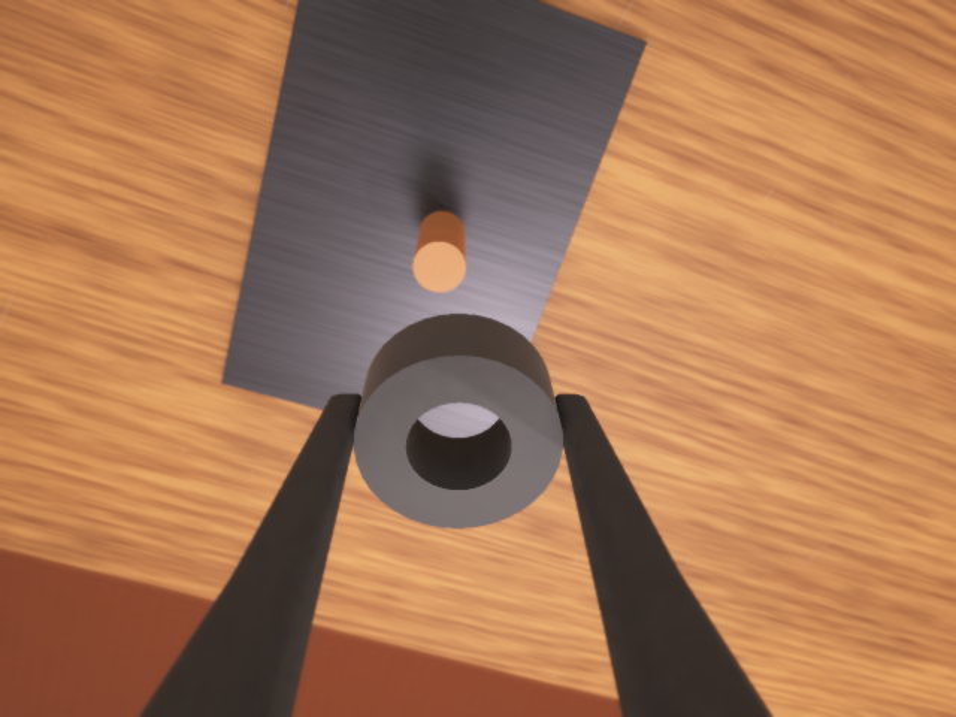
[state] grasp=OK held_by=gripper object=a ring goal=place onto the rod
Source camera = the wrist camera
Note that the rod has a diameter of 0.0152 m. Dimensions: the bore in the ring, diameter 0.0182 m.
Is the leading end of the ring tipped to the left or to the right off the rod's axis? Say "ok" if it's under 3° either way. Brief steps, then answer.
Leading end at (458, 398)
10 mm back along its center line: (458, 427)
If it were straight, that would be at (458, 424)
The difference has a component of 0.5 px to the right
At about 5.59 px/mm, that's 0.5 / 5.59 = 0.1 mm
Its tail end leans asin(0.1 / 10) = 1° that way, so its leading end points to the left
Answer: ok
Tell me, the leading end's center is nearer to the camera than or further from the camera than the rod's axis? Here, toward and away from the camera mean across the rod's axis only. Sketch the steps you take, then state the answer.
Leading end at (458, 398), rod at (439, 267)
Gap along the axis ≈ 78.5 mm
Pushed straight on, it lands at (459, 271)
Its miss has a component of 3.0 px further from the camera
Scale that way ≈ 3.33 px/mm
Offset = 3.0 / 3.33 = 0.9 mm
Answer: further
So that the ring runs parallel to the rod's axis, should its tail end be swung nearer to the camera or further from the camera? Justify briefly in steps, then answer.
Leading end at (458, 398)
10 mm back along its center line: (458, 427)
If it were straight, that would be at (458, 424)
The difference has a component of 2.9 px further from the camera
At about 4.86 px/mm, that's 2.9 / 4.86 = 0.6 mm
Its tail end leans asin(0.6 / 10) = 3° that way, so its leading end points nearer to the camera
Answer: nearer
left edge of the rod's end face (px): (413, 266)
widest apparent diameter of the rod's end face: 53 px
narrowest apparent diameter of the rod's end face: 50 px
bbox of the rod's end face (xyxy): [413, 241, 465, 292]
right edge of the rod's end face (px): (465, 268)
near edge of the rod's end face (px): (440, 241)
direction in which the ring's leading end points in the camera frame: [-0.04, -0.48, 0.88]
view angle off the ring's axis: 31°
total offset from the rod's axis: 5.7 mm
